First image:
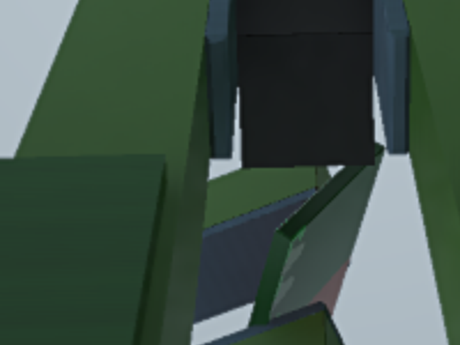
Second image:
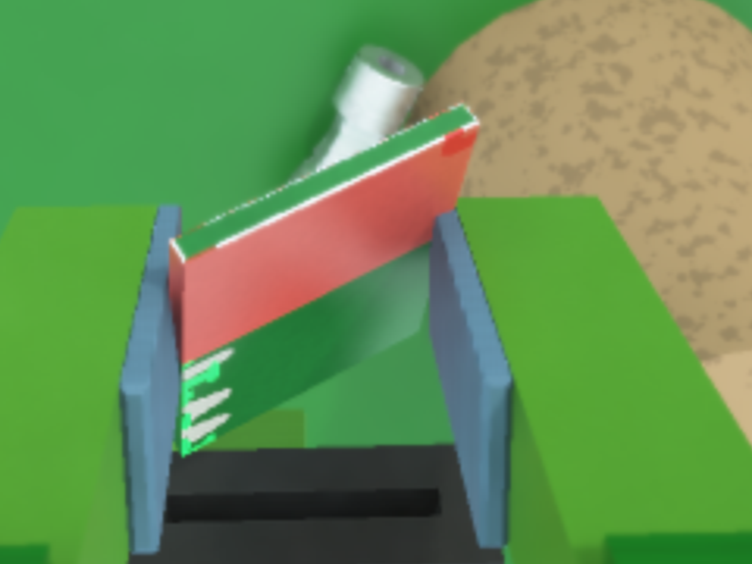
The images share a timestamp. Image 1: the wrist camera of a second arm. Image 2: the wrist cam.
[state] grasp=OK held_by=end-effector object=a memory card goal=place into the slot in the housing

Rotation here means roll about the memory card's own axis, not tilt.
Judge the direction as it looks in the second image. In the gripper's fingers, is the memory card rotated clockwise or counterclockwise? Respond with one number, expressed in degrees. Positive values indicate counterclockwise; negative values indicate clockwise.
30
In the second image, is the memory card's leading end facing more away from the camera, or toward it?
Away
